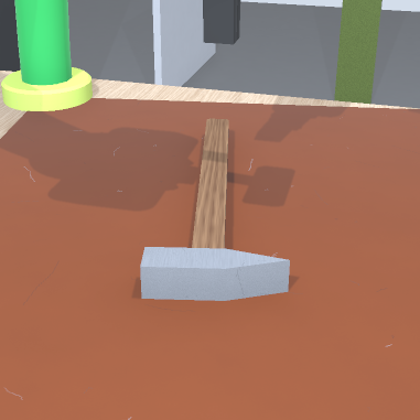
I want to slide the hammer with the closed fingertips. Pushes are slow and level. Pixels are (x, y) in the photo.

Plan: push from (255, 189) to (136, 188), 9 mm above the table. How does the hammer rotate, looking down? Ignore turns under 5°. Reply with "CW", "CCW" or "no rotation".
CCW
